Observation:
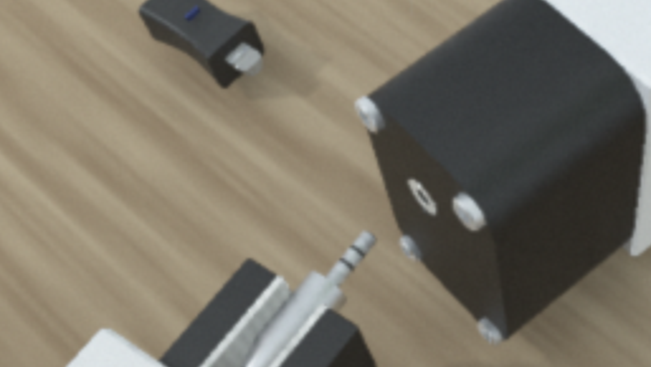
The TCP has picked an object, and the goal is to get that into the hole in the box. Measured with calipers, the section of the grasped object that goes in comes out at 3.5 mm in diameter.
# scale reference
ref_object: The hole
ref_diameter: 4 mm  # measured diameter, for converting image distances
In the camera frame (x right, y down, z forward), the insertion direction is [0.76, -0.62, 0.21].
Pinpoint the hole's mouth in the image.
[422, 196]
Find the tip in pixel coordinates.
[371, 235]
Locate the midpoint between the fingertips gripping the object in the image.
[315, 313]
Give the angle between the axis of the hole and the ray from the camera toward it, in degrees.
75.6°
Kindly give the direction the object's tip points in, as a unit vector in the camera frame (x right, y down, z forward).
[0.57, -0.77, 0.29]
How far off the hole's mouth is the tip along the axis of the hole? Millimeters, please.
12 mm
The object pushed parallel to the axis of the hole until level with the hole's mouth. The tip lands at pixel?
[417, 200]
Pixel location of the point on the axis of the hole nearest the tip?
[375, 232]
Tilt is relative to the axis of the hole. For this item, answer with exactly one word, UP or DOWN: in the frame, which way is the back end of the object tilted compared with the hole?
DOWN
